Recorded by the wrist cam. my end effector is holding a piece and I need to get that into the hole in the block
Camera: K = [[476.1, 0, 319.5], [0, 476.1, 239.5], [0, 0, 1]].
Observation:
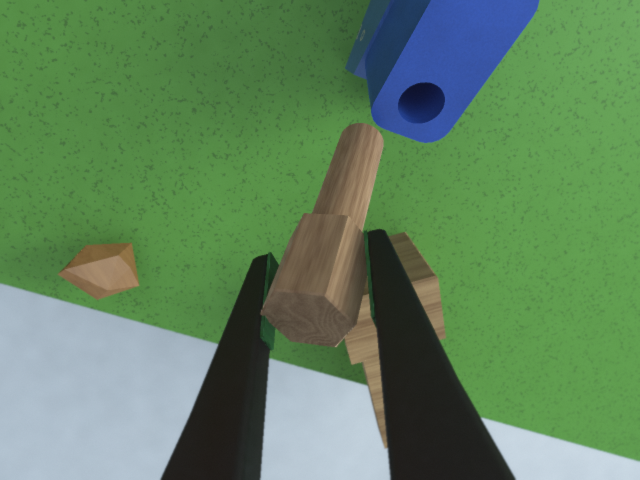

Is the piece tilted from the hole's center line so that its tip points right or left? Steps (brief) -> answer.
Tip at (361, 142)
50 mm back along its center line: (333, 232)
If it were straight, that would be at (371, 240)
The difference has a component of 35.2 px left
At about 3.27 px/mm, that's 35.2 / 3.27 = 10.8 mm
Its back end leans asin(10.8 / 50) = 12° that way, so its tip points right
Answer: Right
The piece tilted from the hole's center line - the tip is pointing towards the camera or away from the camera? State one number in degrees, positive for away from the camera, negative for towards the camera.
5
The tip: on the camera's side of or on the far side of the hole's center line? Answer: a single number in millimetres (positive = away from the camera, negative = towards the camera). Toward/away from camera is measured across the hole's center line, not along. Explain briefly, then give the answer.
Tip at (361, 142), hole at (421, 103)
Gap along the axis ≈ 5.5 mm
Pushed straight in, it lands at (360, 133)
Its miss has a component of 16.2 px away from the camera
Scale that way ≈ 2.27 px/mm
Offset = 16.2 / 2.27 = 7.1 mm
Answer: 7.1
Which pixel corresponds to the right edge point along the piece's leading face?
(383, 140)
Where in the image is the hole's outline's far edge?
(423, 123)
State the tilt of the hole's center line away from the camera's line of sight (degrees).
33°
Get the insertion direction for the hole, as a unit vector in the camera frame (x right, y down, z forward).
[0.00, -0.73, 0.68]
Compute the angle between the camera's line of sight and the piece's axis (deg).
34°
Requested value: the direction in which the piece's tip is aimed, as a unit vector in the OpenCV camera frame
[0.23, -0.69, 0.69]
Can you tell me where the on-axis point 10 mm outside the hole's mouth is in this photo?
(425, 119)
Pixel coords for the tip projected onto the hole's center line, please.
(423, 112)
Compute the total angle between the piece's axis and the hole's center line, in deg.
14°
